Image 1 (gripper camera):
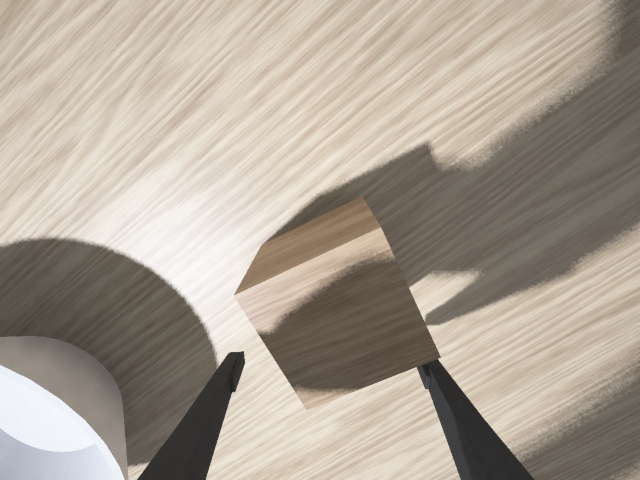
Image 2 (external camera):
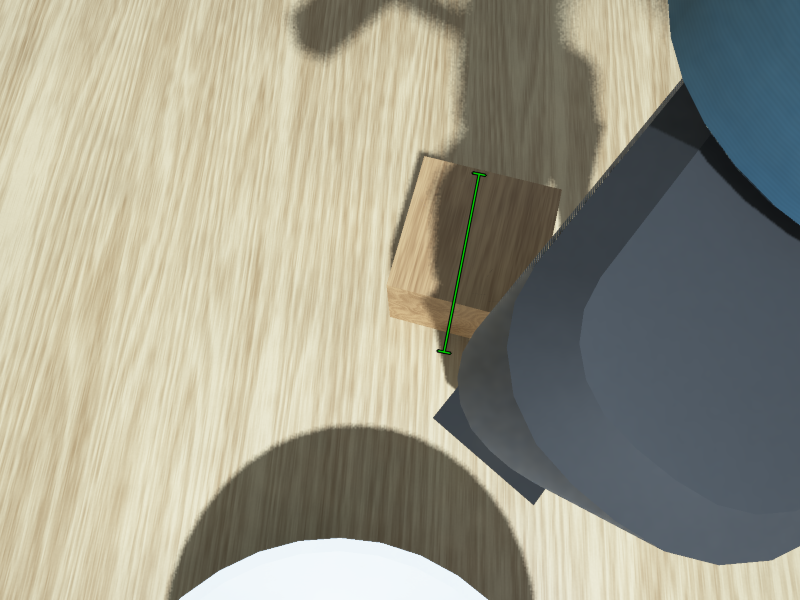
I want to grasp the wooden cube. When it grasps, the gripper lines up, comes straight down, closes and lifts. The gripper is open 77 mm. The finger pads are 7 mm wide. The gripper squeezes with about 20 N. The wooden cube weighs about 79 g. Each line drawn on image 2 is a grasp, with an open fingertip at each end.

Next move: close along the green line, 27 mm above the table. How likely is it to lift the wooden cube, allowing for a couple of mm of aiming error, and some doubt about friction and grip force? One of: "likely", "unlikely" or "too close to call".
likely

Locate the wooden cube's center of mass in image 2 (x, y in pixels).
(466, 260)
